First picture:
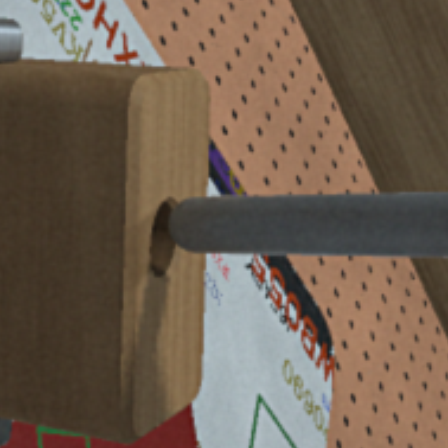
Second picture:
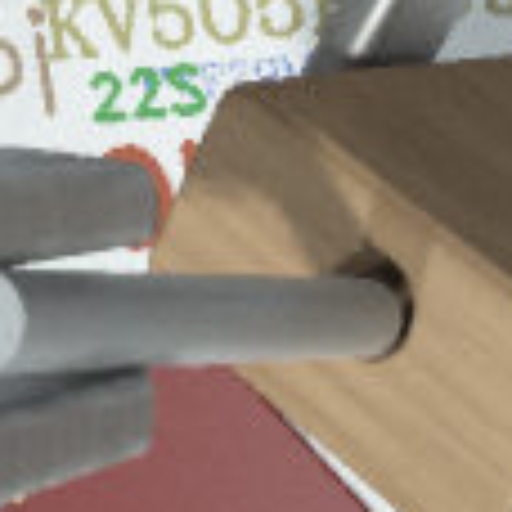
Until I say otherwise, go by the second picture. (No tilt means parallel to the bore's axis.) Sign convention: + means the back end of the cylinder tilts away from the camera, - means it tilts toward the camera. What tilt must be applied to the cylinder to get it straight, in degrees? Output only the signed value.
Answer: +16

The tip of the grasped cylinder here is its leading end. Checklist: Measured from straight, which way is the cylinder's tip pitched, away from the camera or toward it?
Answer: The tip is pitched 16° away from the camera.

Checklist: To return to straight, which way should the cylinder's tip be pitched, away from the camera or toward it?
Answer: The tip should be pitched 16° toward the camera.

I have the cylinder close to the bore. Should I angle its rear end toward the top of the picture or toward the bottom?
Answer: Bottom

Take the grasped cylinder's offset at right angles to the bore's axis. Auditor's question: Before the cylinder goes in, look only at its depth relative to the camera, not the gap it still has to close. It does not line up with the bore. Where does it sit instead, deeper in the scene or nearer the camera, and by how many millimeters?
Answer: Nearer the camera, 1.2 mm

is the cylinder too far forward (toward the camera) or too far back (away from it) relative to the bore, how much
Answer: too far forward, 1.2 mm

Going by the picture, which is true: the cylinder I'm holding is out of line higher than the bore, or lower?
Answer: lower

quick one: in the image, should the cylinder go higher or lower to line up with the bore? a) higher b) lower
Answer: a
